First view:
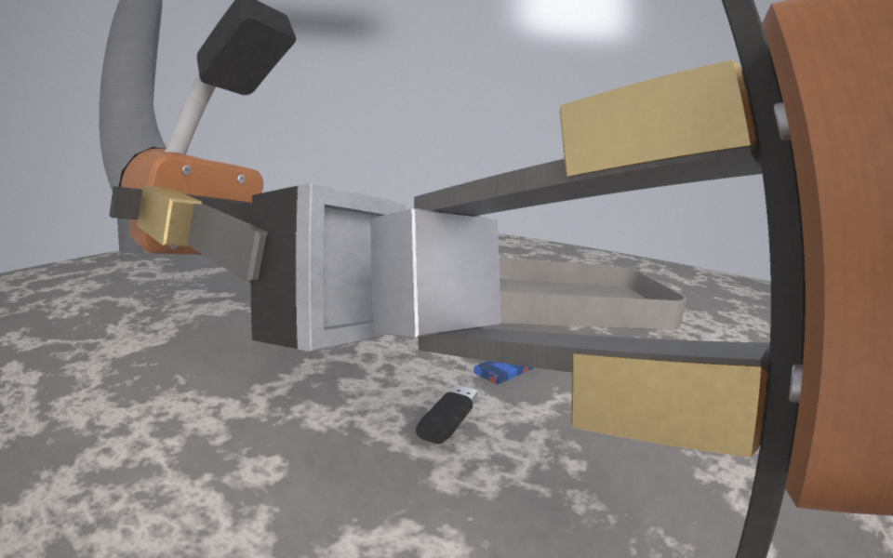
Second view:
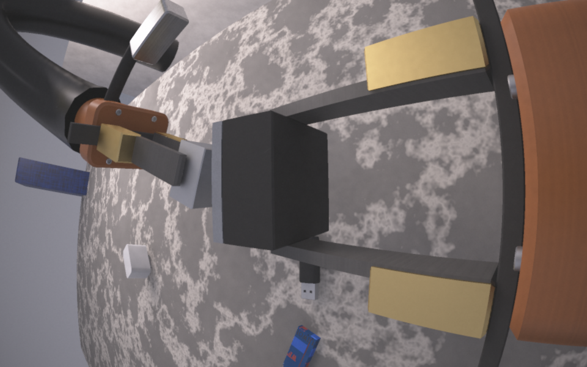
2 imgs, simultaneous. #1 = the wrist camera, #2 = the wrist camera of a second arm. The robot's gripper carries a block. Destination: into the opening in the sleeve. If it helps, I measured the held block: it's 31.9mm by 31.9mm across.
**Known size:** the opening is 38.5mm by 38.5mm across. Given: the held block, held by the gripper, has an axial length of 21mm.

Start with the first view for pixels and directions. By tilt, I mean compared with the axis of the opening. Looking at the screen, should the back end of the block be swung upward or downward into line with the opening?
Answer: downward
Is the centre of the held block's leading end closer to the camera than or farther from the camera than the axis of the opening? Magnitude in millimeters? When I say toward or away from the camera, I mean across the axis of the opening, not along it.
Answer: closer, 2.1 mm
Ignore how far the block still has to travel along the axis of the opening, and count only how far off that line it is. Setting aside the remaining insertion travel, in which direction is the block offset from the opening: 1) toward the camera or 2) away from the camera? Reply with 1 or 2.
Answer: 1
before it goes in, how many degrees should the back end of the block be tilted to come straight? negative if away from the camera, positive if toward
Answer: -19.3°
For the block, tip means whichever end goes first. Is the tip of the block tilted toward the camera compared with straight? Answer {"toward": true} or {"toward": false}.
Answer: {"toward": false}
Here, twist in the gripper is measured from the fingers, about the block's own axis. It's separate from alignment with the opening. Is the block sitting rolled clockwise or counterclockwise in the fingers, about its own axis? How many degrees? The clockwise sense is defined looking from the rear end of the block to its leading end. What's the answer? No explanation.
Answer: 0.0°
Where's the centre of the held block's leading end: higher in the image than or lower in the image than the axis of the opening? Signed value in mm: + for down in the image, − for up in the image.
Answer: 2.2
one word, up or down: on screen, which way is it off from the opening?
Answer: down
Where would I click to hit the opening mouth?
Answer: [363, 267]
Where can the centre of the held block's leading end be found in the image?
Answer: [415, 274]
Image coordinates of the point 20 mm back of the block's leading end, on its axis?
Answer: [460, 271]
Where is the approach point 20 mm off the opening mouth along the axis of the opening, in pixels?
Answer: [412, 267]
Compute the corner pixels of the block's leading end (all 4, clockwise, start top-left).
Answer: [370, 221], [450, 227], [453, 320], [374, 329]
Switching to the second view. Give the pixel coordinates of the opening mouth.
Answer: [248, 182]
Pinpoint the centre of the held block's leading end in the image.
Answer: [219, 179]
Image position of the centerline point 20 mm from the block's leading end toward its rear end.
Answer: [195, 169]
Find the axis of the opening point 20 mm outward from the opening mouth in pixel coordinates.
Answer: [219, 183]
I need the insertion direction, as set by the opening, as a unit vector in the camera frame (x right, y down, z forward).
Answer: [0.87, -0.02, -0.50]
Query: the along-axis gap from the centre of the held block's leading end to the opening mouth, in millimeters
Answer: 22.2 mm
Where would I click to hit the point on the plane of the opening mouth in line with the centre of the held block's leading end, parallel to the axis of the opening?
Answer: [251, 178]
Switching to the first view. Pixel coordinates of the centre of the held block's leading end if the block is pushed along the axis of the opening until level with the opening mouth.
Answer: [359, 273]
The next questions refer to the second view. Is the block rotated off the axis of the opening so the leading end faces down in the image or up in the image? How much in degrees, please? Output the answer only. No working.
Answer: down, 19.4°
